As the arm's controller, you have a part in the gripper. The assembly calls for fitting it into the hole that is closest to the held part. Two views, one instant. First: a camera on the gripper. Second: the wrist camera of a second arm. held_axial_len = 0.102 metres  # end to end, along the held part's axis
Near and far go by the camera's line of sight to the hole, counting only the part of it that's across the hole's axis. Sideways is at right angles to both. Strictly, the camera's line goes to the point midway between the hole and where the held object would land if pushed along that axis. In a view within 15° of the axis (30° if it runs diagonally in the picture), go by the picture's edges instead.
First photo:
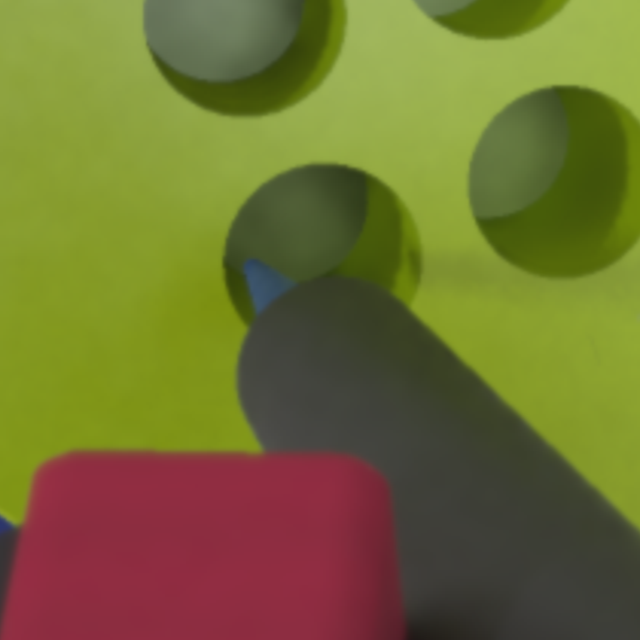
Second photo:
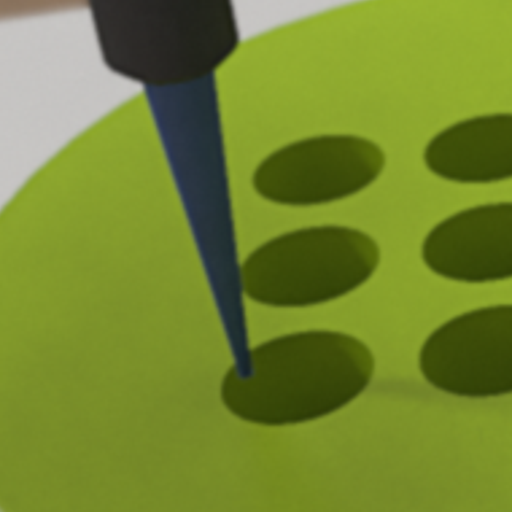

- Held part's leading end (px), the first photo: [253, 267]
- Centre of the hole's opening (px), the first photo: [323, 261]
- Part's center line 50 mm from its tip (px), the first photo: [412, 474]
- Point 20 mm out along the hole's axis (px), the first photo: [360, 317]
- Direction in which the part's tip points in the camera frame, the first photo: [-0.27, -0.11, 0.96]
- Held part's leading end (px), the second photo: [245, 373]
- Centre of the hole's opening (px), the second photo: [298, 376]
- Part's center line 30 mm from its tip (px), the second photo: [172, 51]
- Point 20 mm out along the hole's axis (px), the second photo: [241, 165]
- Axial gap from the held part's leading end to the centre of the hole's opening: 0.2 mm
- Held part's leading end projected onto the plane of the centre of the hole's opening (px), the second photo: [246, 375]
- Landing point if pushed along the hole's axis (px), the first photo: [253, 267]
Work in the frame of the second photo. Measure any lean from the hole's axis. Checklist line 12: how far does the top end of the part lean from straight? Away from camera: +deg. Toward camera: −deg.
-3°
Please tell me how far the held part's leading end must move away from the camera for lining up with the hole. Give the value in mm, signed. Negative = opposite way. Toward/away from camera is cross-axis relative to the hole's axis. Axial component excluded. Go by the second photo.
-2.0
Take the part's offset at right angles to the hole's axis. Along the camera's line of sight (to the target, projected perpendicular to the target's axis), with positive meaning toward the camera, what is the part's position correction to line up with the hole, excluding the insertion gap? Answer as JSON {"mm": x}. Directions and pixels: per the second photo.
{"mm": 2.0}
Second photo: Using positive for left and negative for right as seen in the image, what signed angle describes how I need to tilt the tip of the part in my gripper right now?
-2°
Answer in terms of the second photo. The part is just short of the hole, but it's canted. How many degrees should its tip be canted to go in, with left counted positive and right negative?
-2°
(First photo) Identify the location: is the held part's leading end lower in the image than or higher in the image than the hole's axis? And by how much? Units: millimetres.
Lower, 0.2 mm
